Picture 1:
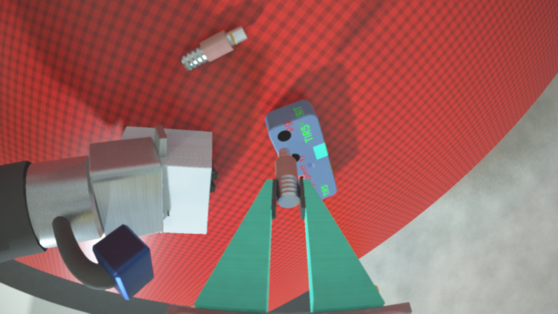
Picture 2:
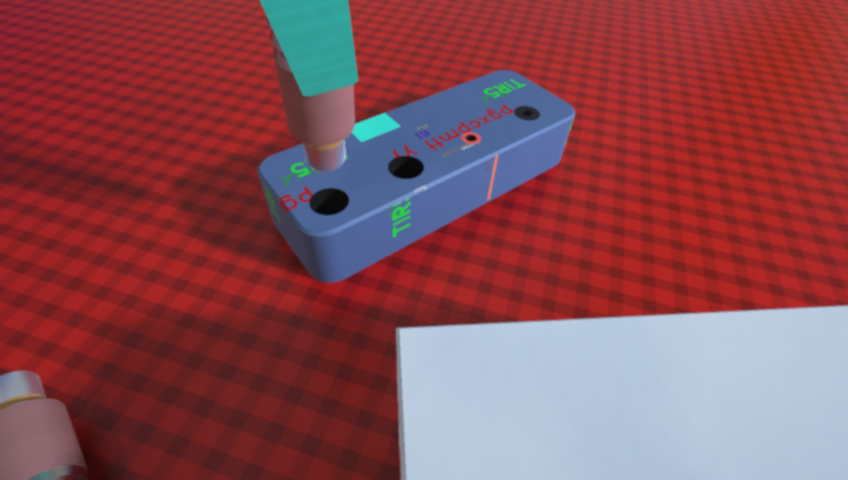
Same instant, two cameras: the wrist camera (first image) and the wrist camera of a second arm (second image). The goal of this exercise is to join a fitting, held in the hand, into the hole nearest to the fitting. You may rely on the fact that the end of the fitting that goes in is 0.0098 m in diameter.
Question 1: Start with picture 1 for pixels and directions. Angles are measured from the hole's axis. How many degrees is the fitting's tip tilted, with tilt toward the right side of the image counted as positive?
8.1°
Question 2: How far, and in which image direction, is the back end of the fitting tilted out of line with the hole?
8.1° to the left
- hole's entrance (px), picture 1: x=284, y=136
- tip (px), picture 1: x=284, y=152
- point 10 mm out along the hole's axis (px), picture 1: x=287, y=144
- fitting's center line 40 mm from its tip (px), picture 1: x=288, y=195
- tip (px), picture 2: x=325, y=157
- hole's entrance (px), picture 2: x=329, y=201
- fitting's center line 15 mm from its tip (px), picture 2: x=320, y=109
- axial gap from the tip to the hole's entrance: 17.8 mm
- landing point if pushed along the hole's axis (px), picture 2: x=334, y=208
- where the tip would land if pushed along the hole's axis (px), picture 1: x=280, y=137
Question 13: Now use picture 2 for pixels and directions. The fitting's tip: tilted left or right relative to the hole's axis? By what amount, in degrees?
left, 1.5°
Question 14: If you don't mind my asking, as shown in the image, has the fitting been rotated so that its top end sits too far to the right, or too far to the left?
Its top end sits 1.5° too far to the right.
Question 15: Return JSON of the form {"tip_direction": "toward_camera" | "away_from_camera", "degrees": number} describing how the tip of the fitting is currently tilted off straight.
{"tip_direction": "away_from_camera", "degrees": 8.0}
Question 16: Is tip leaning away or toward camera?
away
